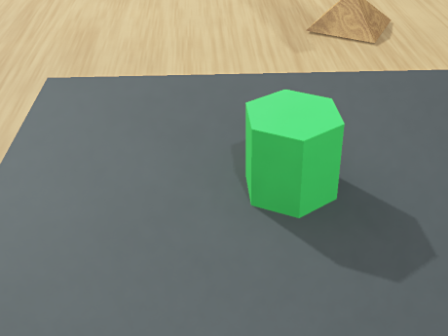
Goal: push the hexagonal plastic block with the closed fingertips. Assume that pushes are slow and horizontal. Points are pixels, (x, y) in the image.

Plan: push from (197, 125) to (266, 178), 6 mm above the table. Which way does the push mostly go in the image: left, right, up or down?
right

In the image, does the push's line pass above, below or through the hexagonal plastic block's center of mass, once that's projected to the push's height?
Below it

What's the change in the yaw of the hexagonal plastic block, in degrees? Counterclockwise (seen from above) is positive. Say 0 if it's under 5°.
38
